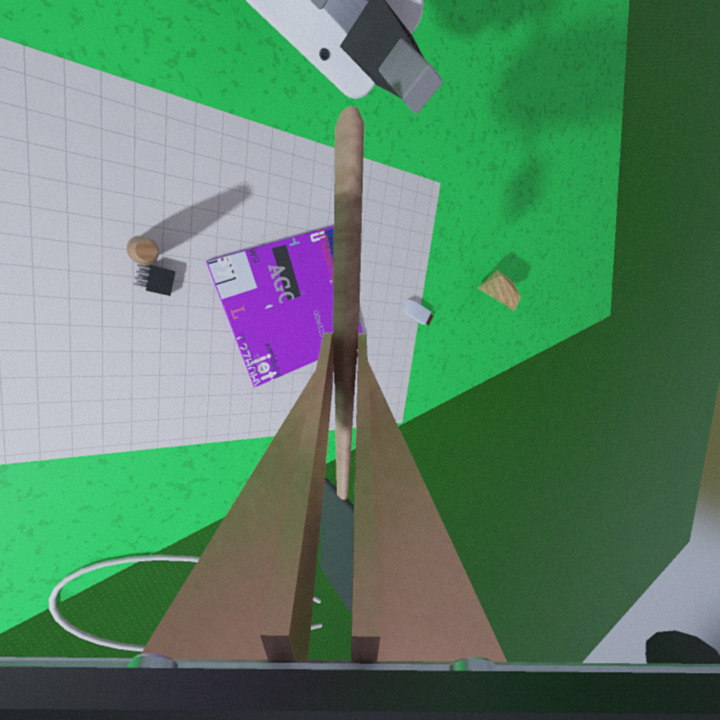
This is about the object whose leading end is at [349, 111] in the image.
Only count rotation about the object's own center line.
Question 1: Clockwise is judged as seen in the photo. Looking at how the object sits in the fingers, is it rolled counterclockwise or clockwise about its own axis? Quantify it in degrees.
30.2° clockwise
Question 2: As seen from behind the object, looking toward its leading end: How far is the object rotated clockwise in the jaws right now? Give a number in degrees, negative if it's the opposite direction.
30.2
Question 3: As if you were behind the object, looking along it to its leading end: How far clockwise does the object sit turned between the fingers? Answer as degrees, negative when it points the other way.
30.2
